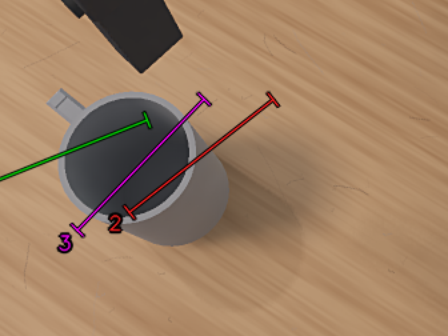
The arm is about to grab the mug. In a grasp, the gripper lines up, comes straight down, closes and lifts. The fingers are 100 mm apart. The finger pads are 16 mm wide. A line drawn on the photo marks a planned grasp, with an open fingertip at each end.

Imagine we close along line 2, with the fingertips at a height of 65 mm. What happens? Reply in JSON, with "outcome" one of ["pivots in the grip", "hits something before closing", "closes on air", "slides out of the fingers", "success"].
{"outcome": "hits something before closing"}
